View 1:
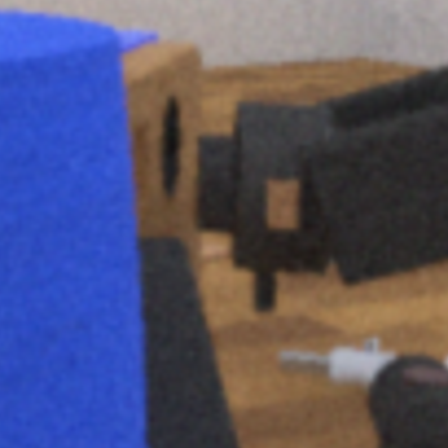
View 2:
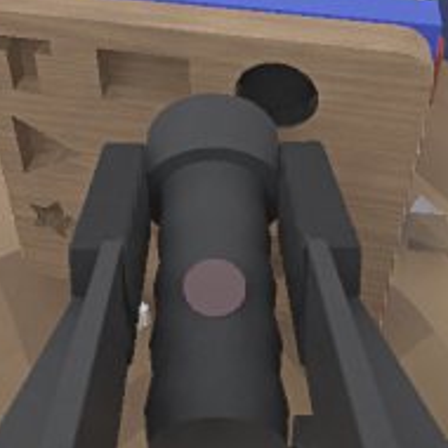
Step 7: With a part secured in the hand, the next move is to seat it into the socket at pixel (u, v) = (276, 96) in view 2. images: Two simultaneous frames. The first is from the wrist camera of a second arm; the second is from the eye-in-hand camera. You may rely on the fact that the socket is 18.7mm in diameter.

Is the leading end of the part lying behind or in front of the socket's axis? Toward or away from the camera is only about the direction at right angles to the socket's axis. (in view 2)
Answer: Behind
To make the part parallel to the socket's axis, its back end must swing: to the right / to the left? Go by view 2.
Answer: Left
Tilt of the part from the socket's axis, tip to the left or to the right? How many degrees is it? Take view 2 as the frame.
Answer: 12 degrees left
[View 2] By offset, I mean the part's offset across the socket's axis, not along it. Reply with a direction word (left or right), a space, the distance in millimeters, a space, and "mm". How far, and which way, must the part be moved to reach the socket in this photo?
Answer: right 13 mm
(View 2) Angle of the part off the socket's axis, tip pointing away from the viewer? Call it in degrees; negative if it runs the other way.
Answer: 0
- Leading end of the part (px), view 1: (197, 182)
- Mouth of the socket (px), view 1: (171, 146)
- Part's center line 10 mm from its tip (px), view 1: (255, 185)
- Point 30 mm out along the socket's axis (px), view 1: (336, 155)
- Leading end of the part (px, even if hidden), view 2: (212, 122)
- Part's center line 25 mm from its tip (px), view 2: (213, 211)
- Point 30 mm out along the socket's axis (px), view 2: (259, 194)
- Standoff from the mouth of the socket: 7 mm
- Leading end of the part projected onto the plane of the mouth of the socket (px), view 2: (218, 101)
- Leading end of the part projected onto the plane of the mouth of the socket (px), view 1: (156, 180)
